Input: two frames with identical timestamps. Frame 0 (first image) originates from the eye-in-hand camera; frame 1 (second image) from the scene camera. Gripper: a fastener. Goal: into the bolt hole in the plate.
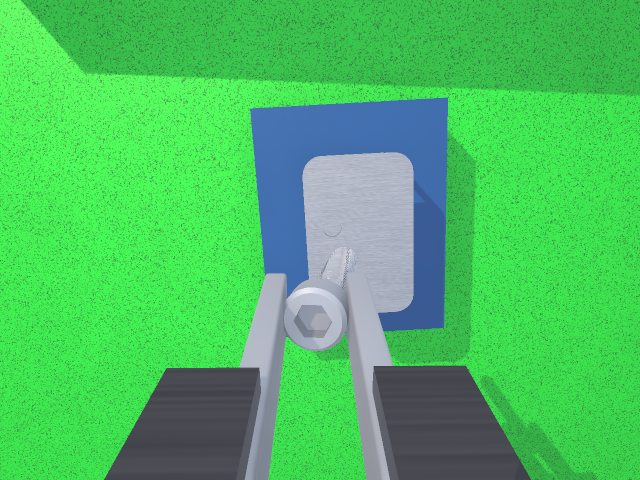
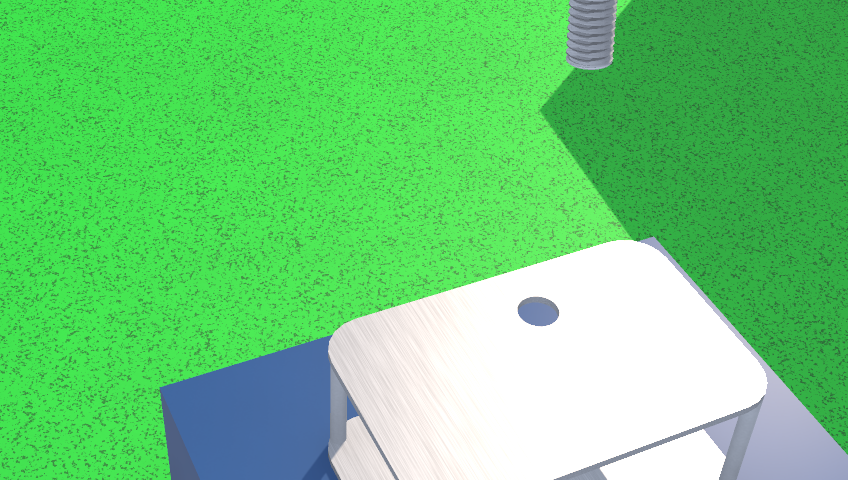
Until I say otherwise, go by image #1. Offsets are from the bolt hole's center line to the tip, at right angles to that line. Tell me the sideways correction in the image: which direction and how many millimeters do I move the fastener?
Left, 1.6 mm
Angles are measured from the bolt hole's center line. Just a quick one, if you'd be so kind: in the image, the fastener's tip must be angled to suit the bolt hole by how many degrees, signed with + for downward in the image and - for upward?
-1.6°
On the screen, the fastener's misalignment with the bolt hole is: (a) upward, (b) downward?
(a) upward
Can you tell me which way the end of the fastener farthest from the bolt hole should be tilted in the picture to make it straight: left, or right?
Right
